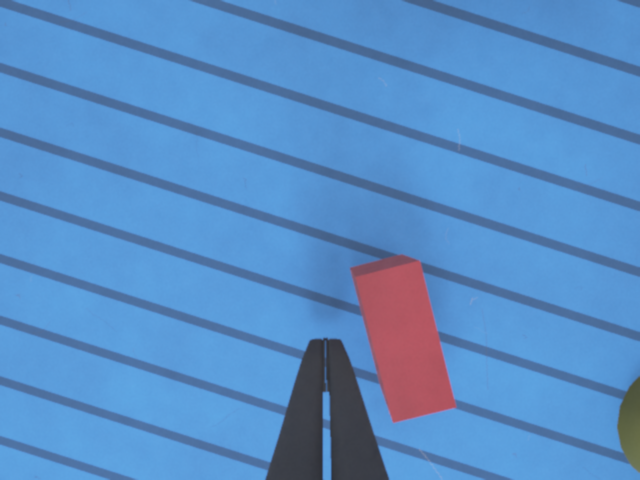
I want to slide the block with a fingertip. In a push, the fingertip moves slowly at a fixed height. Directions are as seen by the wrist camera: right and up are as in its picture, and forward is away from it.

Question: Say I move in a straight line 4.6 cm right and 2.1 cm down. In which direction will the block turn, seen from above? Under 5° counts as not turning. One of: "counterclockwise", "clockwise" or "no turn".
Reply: counterclockwise

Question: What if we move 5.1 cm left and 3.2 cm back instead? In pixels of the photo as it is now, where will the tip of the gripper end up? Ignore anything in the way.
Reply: [181, 370]

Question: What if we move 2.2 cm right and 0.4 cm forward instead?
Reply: [372, 339]

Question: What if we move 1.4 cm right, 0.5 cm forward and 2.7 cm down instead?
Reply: [355, 397]

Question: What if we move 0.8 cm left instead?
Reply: [306, 342]
